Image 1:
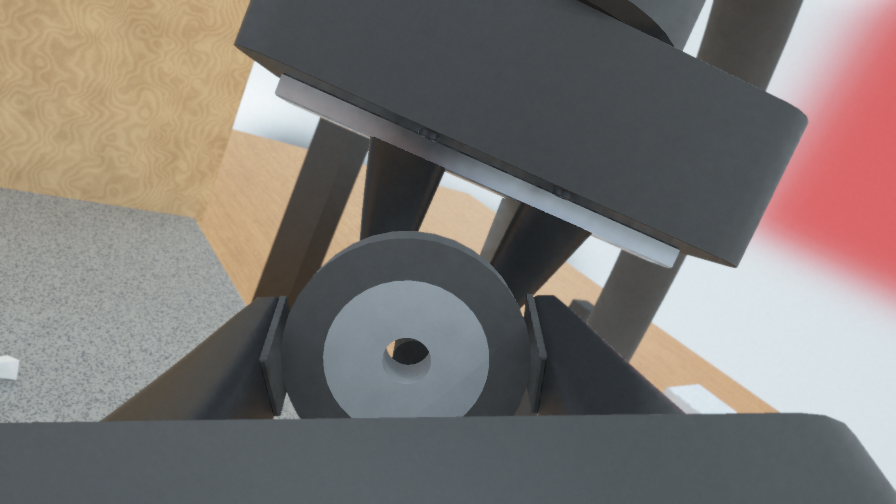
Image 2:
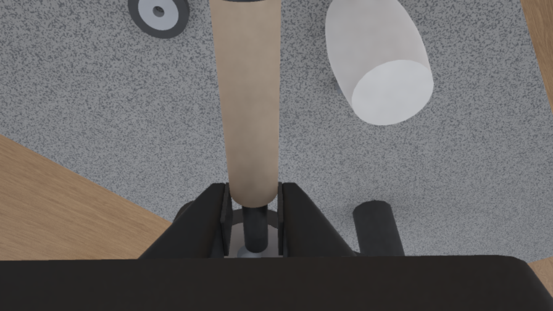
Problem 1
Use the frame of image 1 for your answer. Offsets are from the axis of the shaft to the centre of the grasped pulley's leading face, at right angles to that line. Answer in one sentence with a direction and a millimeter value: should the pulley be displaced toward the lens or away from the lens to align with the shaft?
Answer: It should be displaced 5 mm away from the lens.

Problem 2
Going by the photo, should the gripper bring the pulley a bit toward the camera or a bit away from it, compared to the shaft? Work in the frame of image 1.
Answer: A bit away from the camera, 5 mm.

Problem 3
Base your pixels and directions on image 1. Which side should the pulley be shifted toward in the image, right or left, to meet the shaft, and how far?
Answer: Right, 1 mm
